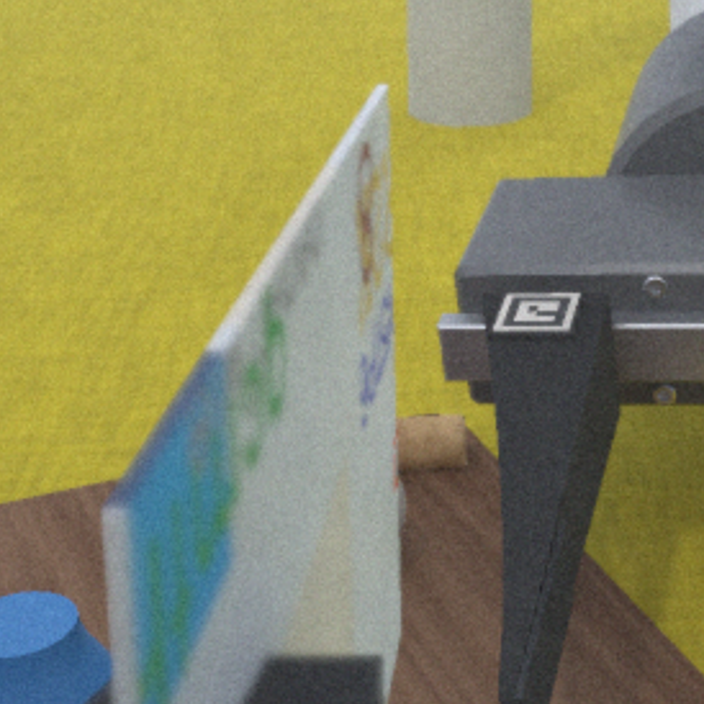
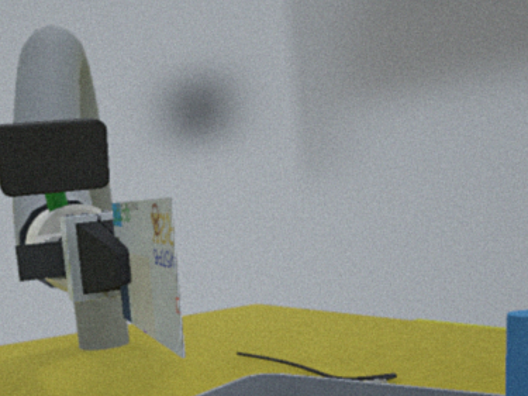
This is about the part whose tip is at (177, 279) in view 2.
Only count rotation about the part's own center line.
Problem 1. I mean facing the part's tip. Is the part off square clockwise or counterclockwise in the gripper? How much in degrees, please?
0°

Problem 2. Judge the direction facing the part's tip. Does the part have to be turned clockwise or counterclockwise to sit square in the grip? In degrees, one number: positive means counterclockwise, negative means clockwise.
0
